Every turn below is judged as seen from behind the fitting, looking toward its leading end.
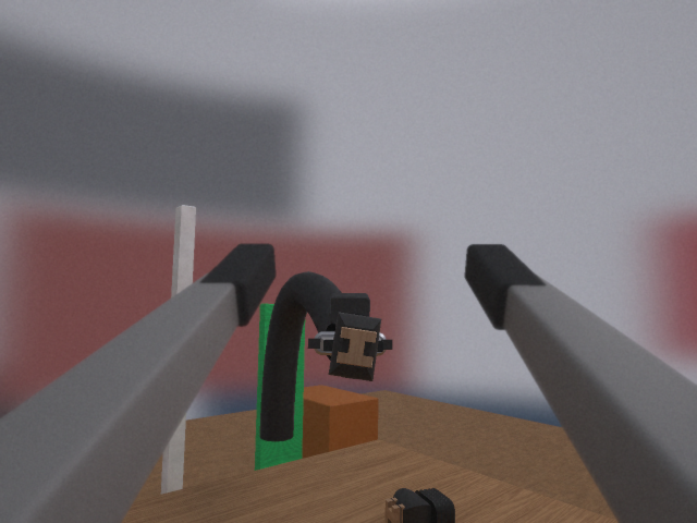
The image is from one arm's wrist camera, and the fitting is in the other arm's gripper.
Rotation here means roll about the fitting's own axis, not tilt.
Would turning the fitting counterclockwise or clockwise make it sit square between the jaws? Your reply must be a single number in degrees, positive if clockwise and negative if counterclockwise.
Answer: +8

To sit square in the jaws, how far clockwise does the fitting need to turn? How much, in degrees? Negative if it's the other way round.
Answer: +8
